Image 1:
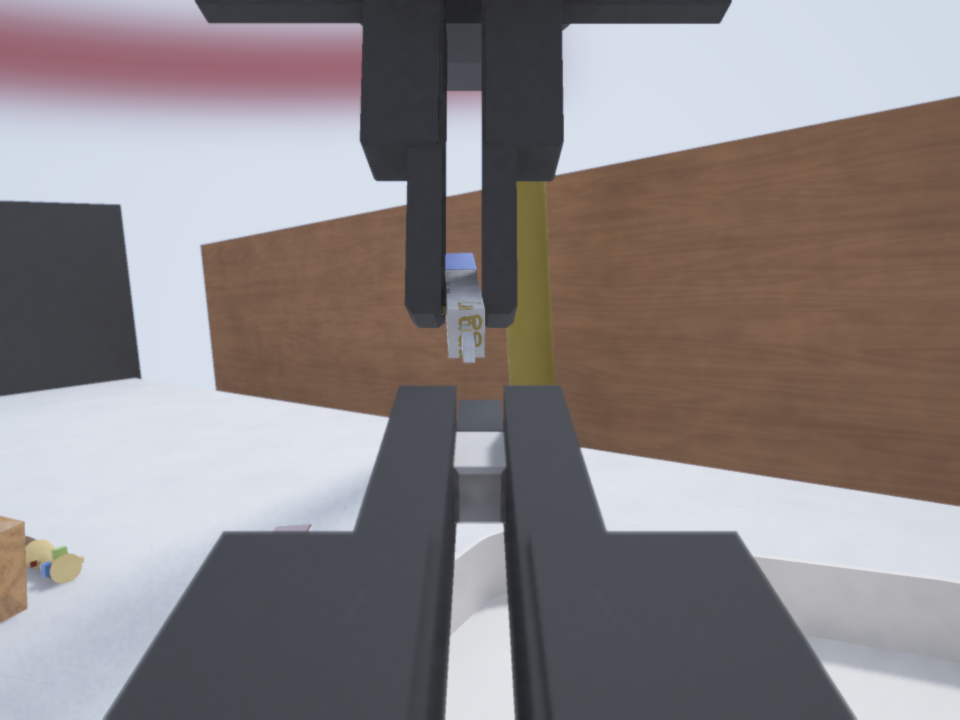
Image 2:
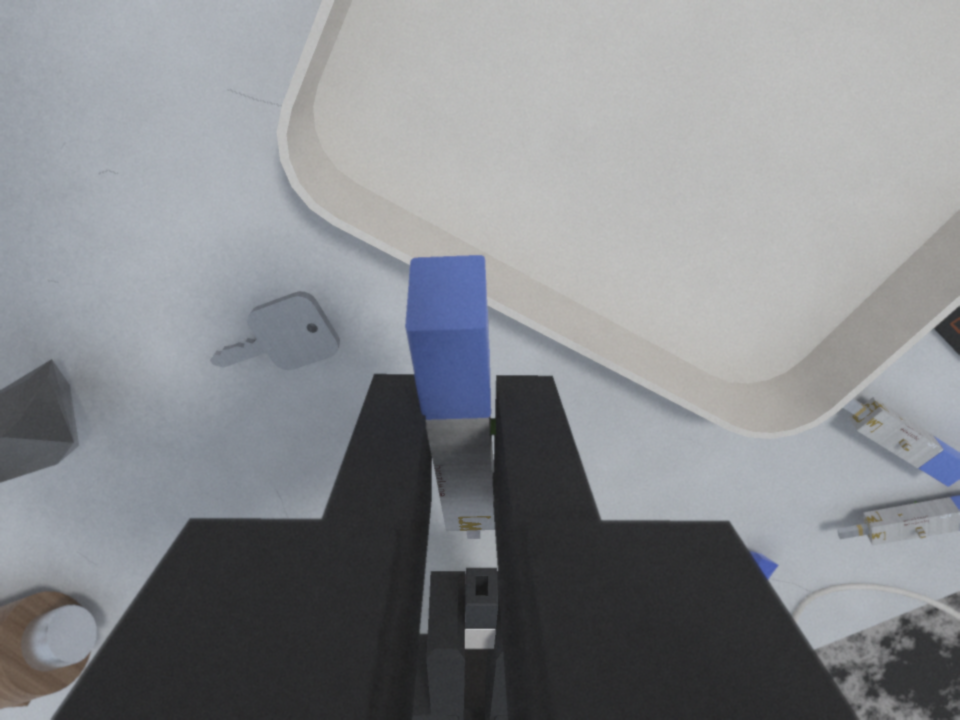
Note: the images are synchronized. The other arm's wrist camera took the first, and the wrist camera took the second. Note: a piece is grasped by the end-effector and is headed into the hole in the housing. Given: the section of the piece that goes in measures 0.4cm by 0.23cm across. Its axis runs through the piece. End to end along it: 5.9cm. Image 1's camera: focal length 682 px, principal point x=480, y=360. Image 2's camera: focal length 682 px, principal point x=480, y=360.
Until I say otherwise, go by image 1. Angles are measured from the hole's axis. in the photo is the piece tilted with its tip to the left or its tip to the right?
right

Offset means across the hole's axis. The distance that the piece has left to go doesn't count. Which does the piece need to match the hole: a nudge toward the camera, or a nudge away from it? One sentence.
It needs a nudge away from the camera.

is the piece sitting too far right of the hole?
no

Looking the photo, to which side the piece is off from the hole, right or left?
Left

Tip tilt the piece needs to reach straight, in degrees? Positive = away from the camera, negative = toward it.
-4.4°

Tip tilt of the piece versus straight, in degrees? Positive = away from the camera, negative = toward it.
+4.4°

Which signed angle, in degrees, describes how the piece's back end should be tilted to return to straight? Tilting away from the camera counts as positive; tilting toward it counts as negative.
+4.4°
